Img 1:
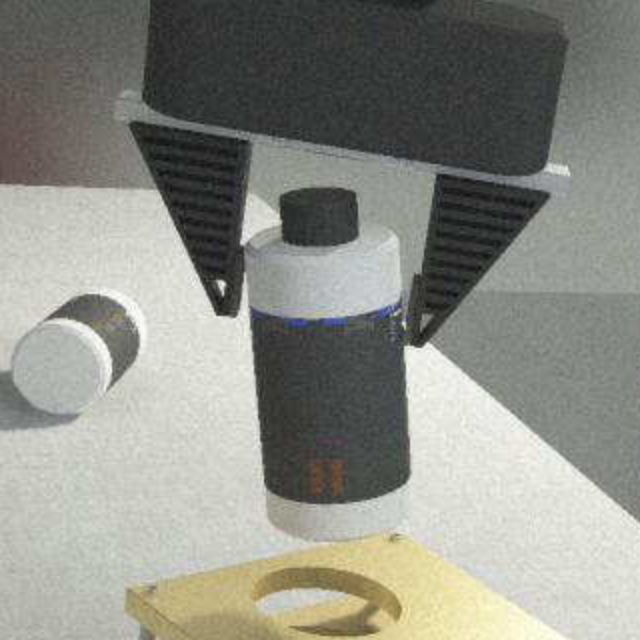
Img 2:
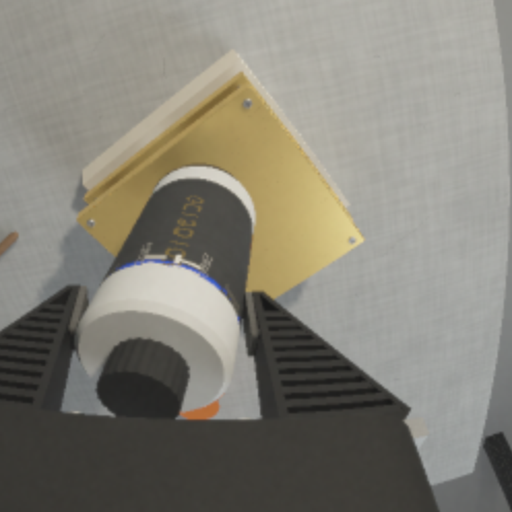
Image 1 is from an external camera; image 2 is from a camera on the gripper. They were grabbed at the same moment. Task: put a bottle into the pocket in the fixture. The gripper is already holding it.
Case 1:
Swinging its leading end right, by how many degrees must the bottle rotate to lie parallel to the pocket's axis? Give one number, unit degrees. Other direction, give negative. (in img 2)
-11
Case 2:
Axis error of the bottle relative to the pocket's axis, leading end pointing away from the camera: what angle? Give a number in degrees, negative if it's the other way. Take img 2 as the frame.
+2
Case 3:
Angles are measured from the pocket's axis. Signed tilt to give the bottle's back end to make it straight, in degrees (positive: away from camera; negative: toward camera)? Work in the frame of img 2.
+2°
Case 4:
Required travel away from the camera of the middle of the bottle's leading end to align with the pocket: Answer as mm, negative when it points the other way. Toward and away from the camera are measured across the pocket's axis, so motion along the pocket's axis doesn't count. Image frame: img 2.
+10.9
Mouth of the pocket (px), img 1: (327, 600)
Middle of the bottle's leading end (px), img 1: (340, 515)
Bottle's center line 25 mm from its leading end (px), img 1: (335, 439)
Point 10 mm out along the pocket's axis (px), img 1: (331, 571)
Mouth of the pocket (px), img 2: (198, 207)
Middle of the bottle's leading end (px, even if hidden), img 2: (202, 213)
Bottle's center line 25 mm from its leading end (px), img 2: (191, 245)
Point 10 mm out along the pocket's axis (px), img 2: (198, 218)
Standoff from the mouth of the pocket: 24.0 mm
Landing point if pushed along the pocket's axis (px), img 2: (200, 187)
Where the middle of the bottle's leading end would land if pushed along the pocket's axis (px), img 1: (330, 585)
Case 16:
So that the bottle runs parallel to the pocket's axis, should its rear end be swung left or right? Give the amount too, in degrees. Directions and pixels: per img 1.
11° right
